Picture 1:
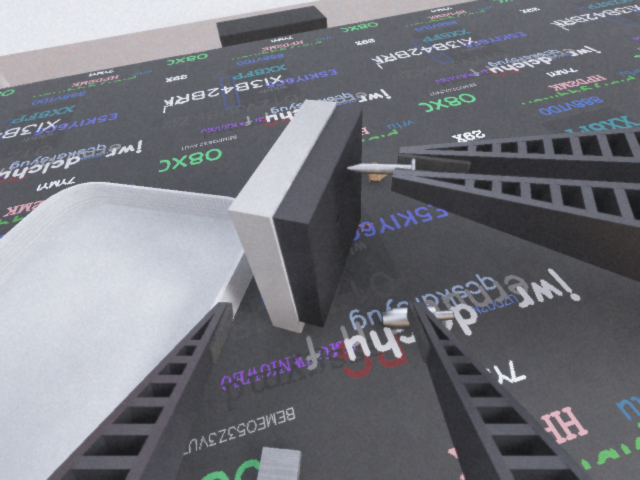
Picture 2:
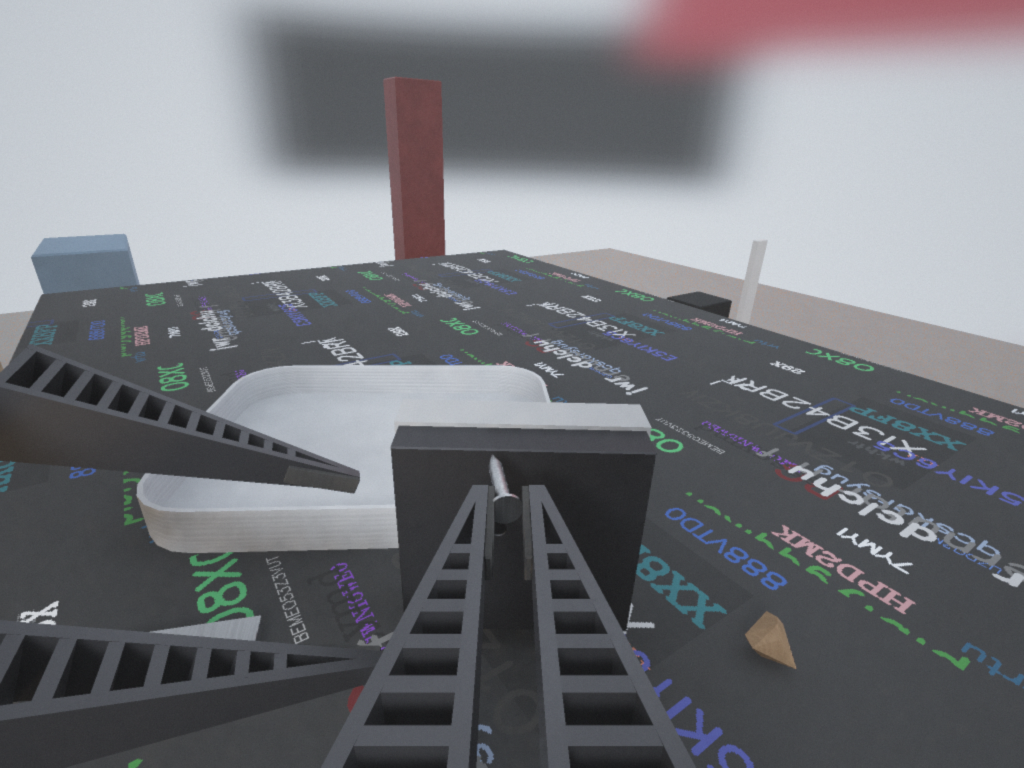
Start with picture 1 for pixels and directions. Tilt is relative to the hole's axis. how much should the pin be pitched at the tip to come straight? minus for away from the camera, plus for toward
-7°
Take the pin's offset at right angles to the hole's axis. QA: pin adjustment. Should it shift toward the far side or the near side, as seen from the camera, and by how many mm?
Far side, 24.9 mm
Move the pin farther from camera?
Yes
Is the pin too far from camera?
No
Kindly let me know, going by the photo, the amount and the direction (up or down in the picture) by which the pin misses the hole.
Up, 23.8 mm
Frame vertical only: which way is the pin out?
Toward the top
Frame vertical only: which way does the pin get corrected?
Toward the bottom
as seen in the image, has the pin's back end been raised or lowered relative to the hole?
it's been raised.
